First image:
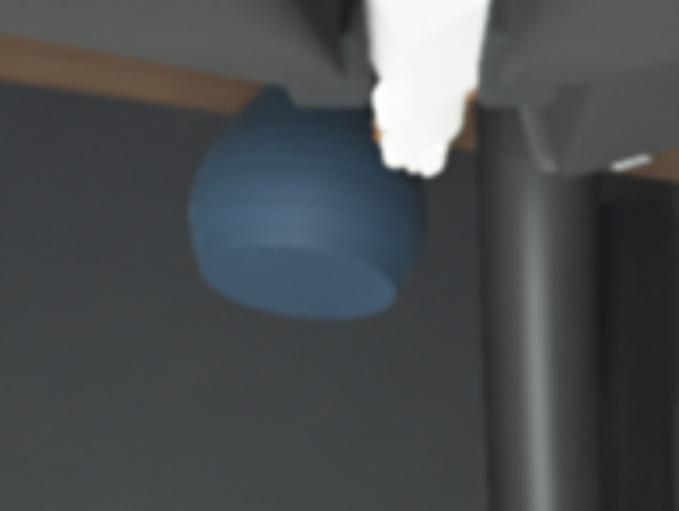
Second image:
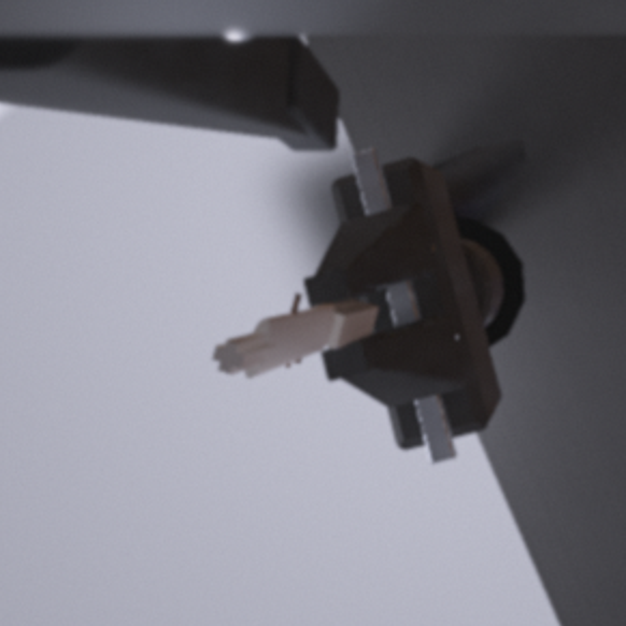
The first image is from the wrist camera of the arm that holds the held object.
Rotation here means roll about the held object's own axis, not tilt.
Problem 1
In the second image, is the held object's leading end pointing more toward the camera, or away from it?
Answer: toward
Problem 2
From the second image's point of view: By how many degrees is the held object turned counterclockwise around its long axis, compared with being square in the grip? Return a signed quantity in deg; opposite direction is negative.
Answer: -31
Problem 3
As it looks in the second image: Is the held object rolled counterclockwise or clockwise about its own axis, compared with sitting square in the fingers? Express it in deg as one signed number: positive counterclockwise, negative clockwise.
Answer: -31
